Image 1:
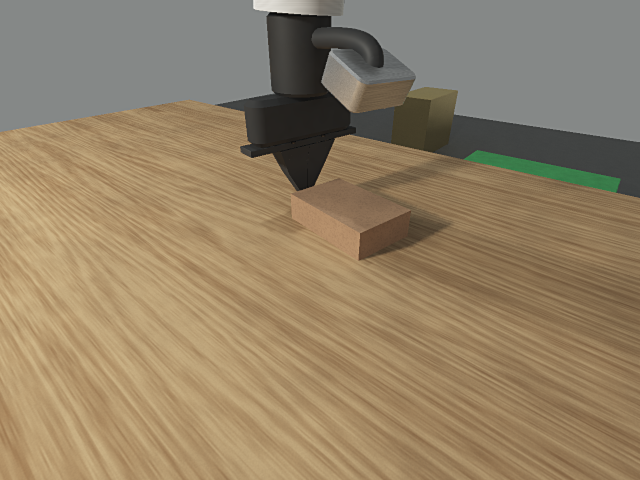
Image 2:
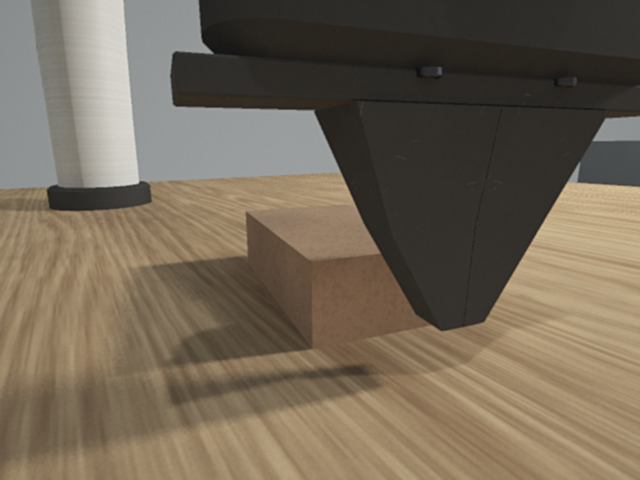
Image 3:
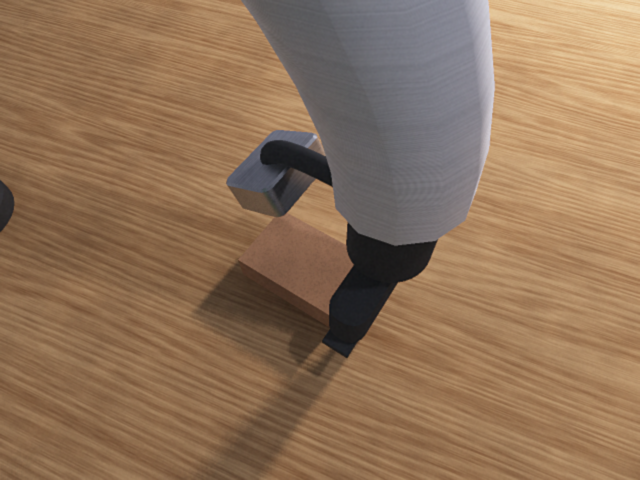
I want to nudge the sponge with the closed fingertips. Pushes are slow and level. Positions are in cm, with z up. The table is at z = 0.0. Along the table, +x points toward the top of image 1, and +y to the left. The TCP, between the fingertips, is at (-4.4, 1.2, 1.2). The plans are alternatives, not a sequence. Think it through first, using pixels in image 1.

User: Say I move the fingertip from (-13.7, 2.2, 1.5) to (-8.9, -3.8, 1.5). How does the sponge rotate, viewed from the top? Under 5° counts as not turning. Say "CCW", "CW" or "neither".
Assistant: Center of mass: (347, 214)
Path: (286, 236) to (356, 208)
The line of the push goes through the center of mass.
That leaves almost no lever to turn it.
Answer: neither

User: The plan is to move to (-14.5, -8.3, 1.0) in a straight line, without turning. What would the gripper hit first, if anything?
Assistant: Path of the gripper's tip: (304, 191) to (420, 246)
Height above the table: 1.2 cm to 1.0 cm
After 1.5 cm, a finger hits the sponge at (328, 181).
Answer: The sponge

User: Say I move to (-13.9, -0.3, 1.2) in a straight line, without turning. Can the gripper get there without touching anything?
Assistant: Path of the gripper's tip: (304, 191) to (318, 240)
Height above the table: 1.2 cm to 1.2 cm
After 1.8 cm, a finger hits the sponge at (320, 184).
Answer: No.

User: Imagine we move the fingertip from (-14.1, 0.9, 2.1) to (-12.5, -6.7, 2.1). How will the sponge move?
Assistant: Center of mass: (347, 214)
Path: (303, 232) to (397, 221)
Looking along the push, its line passes 3.7 cm right of the center of mass.
Pushing on the right turns it counterclockwise.
Answer: It slides, and turns counterclockwise by about 40° (seen from above).
